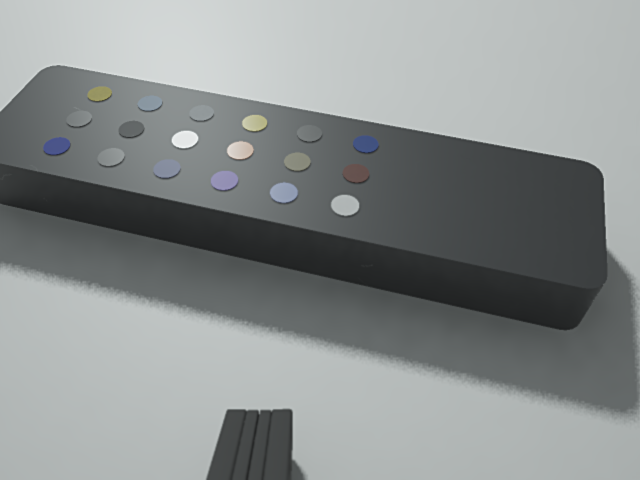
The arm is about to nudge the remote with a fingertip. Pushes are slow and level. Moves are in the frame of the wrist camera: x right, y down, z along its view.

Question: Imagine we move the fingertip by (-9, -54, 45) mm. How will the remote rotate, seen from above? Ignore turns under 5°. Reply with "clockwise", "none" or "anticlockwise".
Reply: clockwise

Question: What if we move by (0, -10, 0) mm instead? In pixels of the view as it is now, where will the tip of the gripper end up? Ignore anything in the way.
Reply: (259, 381)
